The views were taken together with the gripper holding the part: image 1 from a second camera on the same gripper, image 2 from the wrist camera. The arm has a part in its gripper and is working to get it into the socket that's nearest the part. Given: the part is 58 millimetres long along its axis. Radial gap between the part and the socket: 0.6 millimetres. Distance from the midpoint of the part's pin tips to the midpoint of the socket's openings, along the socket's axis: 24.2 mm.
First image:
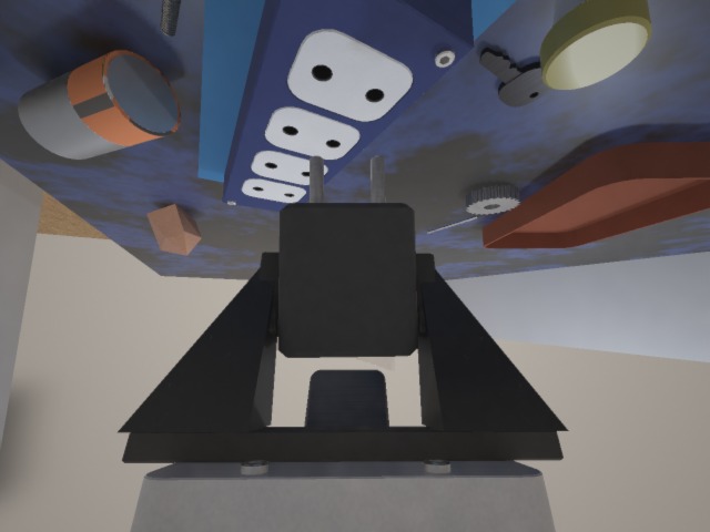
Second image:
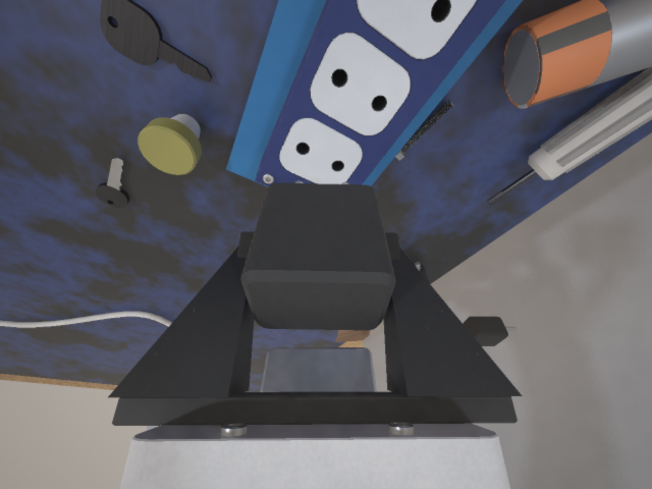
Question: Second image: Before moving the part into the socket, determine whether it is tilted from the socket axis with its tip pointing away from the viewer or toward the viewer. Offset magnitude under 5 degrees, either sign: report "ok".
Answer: ok

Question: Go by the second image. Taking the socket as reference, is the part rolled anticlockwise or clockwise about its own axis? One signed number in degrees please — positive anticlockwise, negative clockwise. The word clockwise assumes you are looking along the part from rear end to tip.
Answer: 28

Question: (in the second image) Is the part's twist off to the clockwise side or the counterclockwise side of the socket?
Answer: counterclockwise

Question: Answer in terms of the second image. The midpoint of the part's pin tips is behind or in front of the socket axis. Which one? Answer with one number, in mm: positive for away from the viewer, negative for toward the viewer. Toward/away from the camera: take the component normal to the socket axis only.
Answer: -1
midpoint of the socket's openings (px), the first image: (349, 85)
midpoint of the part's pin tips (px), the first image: (347, 158)
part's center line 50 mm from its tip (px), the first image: (348, 320)
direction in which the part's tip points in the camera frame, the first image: [-0.01, -1.00, 0.08]
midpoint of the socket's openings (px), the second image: (320, 157)
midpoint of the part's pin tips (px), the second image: (322, 185)
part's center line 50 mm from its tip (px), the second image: (319, 283)
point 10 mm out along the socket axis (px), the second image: (320, 169)
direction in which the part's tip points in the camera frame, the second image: [0.01, -0.71, 0.71]
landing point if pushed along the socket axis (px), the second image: (322, 154)
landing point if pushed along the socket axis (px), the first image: (347, 88)
